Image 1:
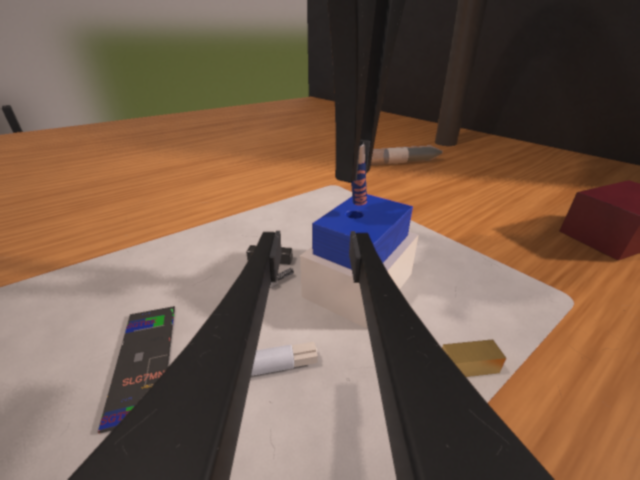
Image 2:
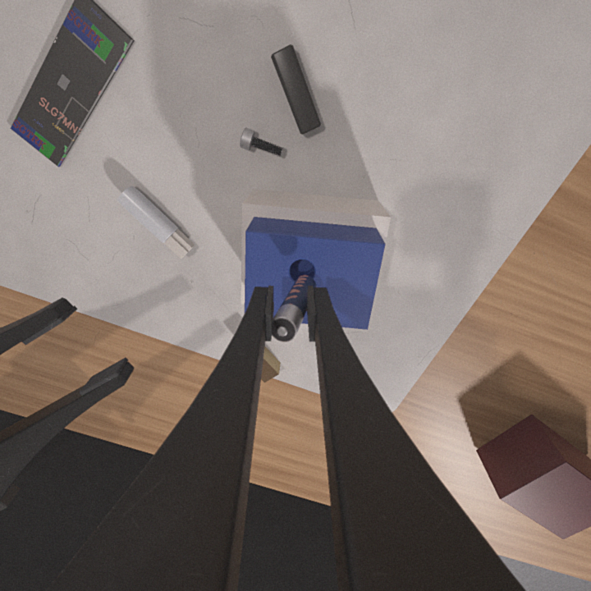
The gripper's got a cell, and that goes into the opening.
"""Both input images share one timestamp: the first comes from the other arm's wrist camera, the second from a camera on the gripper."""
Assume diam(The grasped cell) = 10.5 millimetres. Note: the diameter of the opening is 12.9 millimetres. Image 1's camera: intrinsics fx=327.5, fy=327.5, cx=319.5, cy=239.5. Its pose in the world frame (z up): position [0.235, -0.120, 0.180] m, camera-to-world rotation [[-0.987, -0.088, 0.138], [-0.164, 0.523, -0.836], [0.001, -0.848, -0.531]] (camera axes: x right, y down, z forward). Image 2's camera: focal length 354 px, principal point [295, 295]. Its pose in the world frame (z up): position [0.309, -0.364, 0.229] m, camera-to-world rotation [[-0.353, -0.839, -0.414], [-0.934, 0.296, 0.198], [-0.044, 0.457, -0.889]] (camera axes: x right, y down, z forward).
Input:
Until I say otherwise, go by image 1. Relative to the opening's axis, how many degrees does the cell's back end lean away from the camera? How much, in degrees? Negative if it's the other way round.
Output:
-8
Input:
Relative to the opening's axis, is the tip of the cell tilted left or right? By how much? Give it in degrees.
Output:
7° right
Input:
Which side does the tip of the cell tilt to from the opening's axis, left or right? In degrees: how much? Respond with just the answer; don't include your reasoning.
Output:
7° right
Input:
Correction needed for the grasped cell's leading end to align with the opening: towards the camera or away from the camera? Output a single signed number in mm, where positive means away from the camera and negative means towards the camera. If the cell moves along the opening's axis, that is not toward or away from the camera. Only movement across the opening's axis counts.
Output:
-0.8
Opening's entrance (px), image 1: [354, 214]
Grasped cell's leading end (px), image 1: [359, 201]
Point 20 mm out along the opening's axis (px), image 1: [355, 189]
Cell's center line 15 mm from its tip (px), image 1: [358, 183]
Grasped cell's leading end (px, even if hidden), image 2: [305, 285]
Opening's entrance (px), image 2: [302, 271]
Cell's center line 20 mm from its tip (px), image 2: [296, 303]
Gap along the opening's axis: 9.9 mm
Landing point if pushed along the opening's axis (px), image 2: [306, 276]
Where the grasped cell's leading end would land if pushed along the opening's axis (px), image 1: [359, 214]
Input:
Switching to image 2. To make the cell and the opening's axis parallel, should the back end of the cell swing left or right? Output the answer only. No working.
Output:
Right
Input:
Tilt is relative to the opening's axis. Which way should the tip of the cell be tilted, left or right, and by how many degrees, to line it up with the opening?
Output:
Left, 10 degrees
